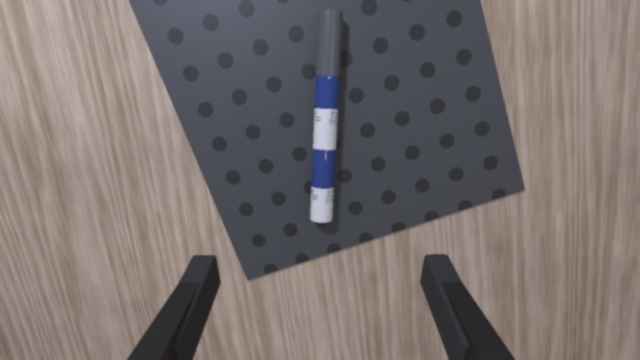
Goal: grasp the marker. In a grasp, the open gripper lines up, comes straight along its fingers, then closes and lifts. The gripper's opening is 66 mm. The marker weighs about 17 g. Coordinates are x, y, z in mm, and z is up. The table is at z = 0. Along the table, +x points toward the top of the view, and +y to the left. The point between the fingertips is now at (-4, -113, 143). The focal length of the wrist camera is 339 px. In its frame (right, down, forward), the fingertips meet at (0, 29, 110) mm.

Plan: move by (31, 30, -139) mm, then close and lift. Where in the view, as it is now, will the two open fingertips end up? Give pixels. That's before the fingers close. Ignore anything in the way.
(231, 139) and (323, 139)

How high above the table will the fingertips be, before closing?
4 mm

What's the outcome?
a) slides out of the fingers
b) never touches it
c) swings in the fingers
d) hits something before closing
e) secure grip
d
